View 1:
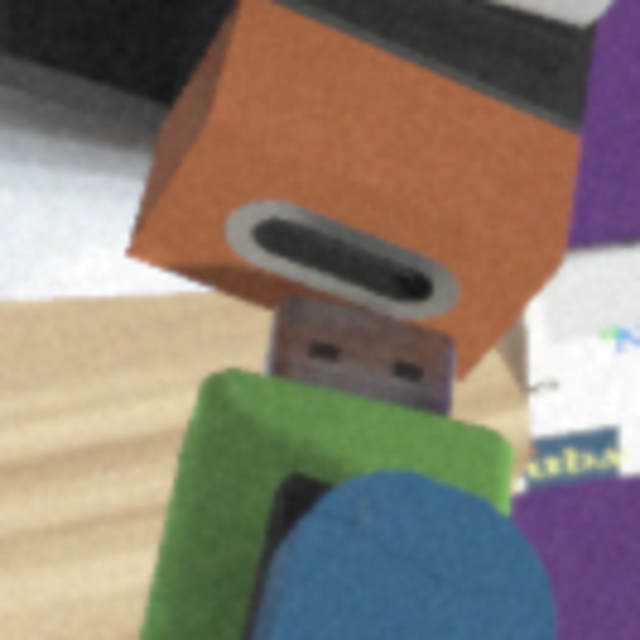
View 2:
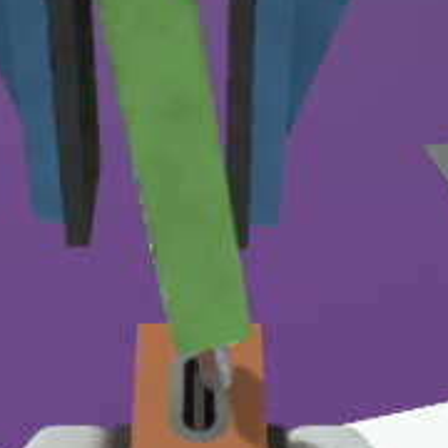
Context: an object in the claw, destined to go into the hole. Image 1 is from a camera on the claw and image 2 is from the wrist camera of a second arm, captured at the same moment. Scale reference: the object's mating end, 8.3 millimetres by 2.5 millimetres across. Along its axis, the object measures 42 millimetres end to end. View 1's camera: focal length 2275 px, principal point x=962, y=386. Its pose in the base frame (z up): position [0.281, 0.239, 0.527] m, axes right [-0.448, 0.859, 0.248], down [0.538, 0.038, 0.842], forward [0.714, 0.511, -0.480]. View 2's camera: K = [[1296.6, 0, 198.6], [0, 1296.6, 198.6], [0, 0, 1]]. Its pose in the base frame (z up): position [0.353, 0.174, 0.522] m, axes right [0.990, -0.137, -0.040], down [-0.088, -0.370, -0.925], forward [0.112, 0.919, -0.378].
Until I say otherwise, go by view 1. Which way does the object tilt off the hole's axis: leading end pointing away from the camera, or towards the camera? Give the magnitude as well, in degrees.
Away, 8 deg

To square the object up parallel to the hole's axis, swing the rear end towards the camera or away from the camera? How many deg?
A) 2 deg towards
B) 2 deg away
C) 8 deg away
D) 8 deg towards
C

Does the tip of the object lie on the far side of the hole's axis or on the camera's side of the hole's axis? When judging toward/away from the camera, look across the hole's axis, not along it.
Far side

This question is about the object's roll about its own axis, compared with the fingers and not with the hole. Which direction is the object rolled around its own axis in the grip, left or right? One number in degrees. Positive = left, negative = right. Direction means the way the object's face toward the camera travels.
+12

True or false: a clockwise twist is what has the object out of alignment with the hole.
False

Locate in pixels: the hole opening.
x=344, y=261

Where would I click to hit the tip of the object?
x=367, y=328

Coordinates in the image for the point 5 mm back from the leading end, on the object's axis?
x=355, y=407

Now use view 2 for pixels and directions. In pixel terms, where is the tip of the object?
x=212, y=356

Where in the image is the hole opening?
x=199, y=393

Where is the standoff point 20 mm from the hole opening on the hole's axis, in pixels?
x=199, y=204

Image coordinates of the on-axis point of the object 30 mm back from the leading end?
x=152, y=52

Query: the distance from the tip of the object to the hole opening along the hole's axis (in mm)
2.3 mm

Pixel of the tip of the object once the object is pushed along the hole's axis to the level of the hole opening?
x=212, y=375

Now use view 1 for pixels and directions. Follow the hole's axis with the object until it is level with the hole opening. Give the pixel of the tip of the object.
x=375, y=289

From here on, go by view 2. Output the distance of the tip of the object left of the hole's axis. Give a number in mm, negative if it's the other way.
-1.1

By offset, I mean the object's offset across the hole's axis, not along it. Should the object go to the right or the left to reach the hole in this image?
The left
